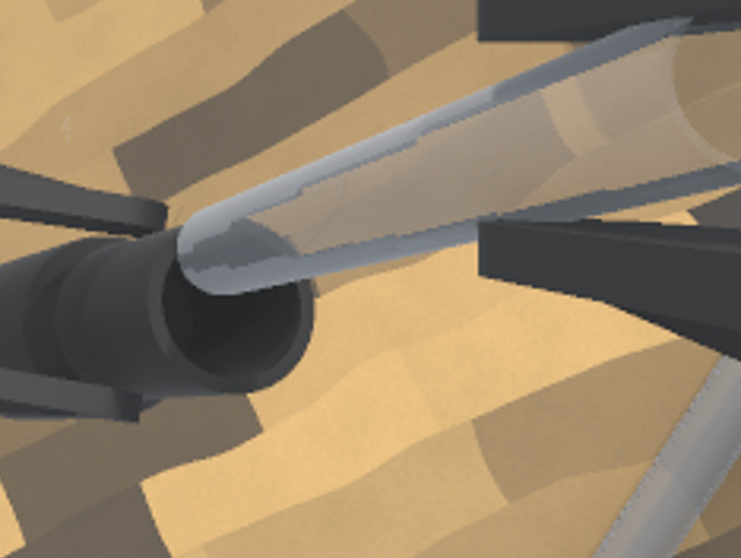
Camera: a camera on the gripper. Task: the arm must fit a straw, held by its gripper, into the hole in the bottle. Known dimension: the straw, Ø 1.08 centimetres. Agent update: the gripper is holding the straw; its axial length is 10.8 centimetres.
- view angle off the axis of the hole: 26 degrees
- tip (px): (221, 250)
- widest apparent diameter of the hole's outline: 150 px
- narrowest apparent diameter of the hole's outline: 136 px
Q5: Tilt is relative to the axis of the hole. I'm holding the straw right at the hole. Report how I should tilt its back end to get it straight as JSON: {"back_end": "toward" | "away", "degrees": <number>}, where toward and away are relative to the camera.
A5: {"back_end": "away", "degrees": 11}
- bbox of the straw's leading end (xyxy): [176, 205, 266, 295]
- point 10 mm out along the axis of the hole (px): (271, 297)
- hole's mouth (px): (231, 304)
